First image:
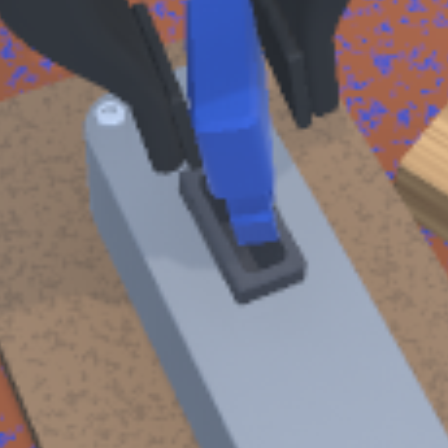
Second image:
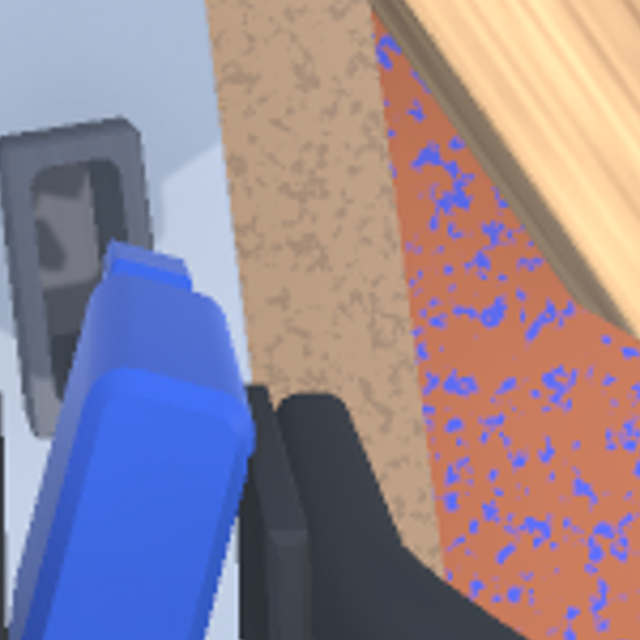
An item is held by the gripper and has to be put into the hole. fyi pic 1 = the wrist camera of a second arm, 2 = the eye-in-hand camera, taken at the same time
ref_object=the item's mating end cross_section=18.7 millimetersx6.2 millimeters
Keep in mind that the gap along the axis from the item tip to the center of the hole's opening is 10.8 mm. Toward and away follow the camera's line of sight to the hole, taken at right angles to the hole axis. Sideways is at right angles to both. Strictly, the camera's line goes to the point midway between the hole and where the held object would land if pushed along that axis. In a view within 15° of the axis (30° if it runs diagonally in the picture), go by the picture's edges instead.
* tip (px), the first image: (255, 194)
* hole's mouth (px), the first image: (242, 217)
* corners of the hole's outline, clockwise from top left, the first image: (194, 177), (237, 161), (290, 259), (246, 276)
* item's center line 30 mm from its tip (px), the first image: (228, 88)
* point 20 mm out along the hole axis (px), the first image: (248, 148)
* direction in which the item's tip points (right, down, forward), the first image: [0.19, 0.49, 0.85]
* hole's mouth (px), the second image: (87, 281)
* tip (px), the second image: (119, 356)
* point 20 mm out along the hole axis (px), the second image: (135, 359)
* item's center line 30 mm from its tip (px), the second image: (123, 531)
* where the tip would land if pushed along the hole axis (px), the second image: (95, 314)
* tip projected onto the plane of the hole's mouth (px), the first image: (251, 230)
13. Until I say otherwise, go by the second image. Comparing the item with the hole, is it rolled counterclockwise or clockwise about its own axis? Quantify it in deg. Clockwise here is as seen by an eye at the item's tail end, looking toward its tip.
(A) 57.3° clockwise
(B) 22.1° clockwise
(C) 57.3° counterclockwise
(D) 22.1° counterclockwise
B
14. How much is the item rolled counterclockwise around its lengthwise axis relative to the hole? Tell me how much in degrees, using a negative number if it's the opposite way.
-22.1
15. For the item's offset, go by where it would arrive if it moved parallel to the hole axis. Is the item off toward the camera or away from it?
away
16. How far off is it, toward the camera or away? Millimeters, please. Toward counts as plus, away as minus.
-2.7 mm
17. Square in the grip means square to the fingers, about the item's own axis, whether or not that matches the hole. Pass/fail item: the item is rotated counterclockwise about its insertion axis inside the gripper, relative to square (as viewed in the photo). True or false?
False
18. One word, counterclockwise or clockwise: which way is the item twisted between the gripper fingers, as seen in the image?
clockwise
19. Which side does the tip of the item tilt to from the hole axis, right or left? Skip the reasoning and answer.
right
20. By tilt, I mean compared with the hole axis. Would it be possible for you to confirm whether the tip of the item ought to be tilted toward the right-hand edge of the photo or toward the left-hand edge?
It ought to be tilted toward the left-hand edge.
